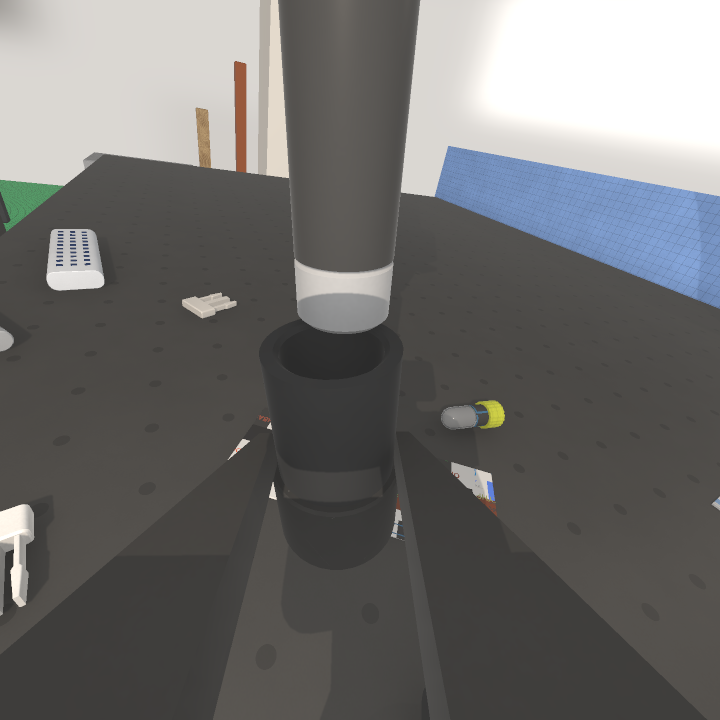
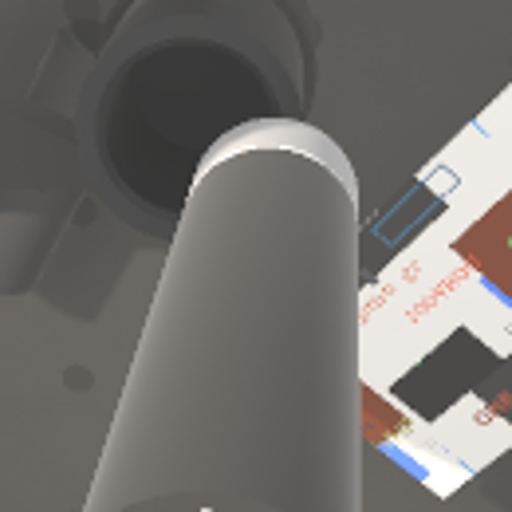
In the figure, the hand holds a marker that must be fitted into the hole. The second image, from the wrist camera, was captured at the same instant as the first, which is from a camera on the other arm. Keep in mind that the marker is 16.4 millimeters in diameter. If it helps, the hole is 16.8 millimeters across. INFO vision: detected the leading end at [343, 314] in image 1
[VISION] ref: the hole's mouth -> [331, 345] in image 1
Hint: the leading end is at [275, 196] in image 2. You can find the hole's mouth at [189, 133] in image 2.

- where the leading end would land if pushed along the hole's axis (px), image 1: [343, 316]
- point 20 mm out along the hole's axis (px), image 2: [172, 195]
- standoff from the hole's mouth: 0.5 mm
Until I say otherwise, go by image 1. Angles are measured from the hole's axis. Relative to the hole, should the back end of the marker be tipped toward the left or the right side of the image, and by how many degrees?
Toward the left side, 2 degrees
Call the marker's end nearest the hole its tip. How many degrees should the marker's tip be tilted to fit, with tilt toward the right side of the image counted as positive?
2°
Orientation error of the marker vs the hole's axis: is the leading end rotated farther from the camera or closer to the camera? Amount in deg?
farther, 1°
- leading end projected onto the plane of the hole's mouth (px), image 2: [275, 195]
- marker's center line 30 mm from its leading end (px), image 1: [347, 112]
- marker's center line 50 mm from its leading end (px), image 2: [237, 435]
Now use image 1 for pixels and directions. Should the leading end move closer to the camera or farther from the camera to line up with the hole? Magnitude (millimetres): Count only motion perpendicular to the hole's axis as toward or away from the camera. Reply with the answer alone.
closer, 10.3 mm
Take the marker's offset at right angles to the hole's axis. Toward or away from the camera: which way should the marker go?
Toward the camera
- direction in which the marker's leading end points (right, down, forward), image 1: [-0.03, 0.82, 0.57]
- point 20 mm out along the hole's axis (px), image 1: [326, 209]
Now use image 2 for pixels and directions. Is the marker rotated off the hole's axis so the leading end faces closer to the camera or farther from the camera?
closer
